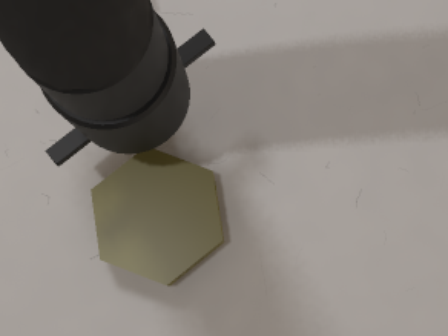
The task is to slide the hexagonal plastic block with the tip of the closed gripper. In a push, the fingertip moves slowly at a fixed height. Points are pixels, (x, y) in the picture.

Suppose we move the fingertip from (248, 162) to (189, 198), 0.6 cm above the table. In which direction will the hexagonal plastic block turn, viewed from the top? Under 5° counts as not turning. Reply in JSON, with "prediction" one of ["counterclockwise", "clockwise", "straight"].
{"prediction": "straight"}
